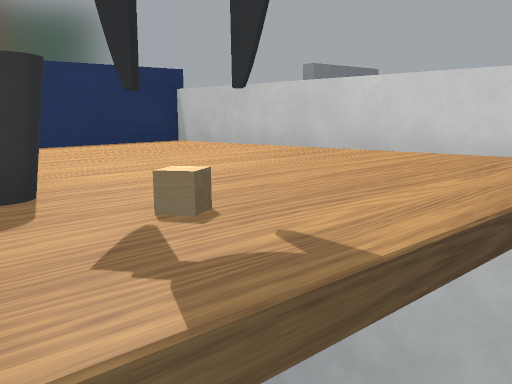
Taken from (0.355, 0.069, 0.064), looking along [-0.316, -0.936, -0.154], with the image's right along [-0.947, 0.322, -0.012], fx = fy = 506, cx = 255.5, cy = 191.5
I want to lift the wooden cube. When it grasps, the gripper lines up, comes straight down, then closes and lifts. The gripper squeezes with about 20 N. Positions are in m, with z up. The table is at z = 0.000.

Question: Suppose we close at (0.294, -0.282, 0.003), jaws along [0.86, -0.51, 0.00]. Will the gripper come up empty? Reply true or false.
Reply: true
